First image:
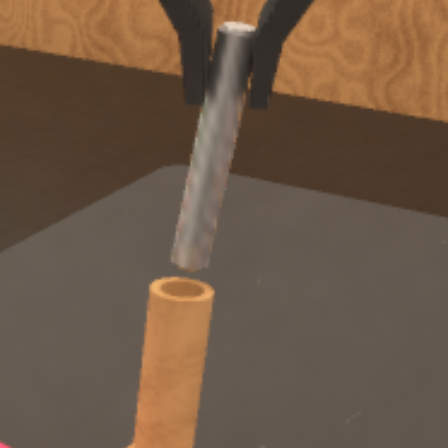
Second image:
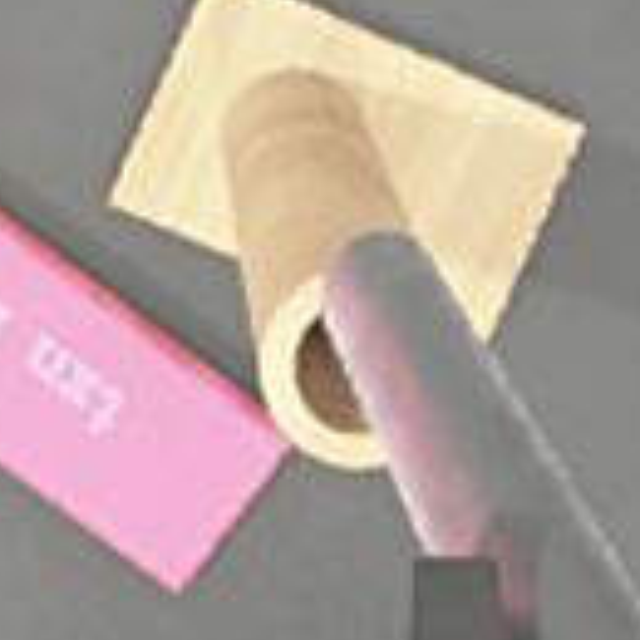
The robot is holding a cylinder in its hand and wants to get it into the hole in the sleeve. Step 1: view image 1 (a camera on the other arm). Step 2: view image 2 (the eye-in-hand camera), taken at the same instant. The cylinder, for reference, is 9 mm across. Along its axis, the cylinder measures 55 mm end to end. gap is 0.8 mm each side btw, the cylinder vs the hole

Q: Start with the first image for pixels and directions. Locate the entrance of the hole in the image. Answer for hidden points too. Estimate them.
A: (181, 289)
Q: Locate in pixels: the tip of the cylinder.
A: (188, 265)
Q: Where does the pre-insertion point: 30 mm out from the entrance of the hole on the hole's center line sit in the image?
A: (197, 162)
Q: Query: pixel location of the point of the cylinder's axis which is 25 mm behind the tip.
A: (210, 163)
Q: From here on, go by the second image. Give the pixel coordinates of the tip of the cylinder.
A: (377, 286)
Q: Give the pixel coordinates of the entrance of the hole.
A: (362, 366)
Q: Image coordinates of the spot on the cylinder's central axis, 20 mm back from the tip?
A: (452, 428)
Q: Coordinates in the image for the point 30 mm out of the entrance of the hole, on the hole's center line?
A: (434, 598)
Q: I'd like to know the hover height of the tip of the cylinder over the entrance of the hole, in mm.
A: 3.3
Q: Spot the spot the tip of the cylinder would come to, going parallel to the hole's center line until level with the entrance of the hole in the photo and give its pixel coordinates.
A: (371, 268)
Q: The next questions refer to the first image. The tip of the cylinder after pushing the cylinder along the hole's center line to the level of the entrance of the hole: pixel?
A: (187, 278)
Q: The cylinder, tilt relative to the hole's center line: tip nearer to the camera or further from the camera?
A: Further
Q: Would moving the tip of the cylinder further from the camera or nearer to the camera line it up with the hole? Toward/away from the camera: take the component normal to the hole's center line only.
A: Nearer
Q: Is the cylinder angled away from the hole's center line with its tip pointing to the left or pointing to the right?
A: Left
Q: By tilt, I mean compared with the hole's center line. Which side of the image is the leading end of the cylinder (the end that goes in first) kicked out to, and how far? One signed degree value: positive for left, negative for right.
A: 5°
